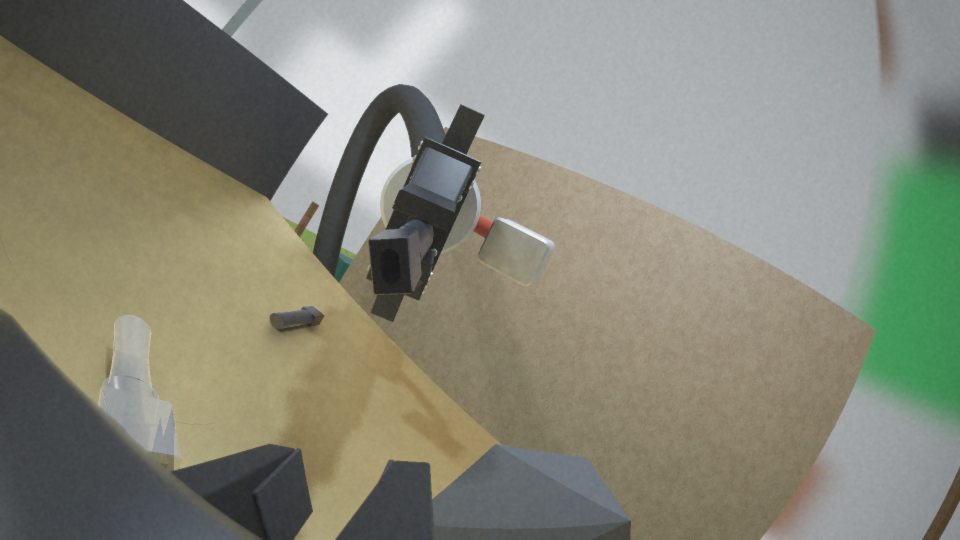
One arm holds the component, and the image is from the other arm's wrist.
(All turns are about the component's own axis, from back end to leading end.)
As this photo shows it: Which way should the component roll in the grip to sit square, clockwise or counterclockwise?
clockwise
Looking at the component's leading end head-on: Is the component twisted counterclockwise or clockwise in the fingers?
counterclockwise
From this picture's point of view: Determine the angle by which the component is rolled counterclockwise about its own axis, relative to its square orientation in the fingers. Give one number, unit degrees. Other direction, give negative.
27.1
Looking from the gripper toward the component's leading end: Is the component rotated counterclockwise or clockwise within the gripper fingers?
clockwise
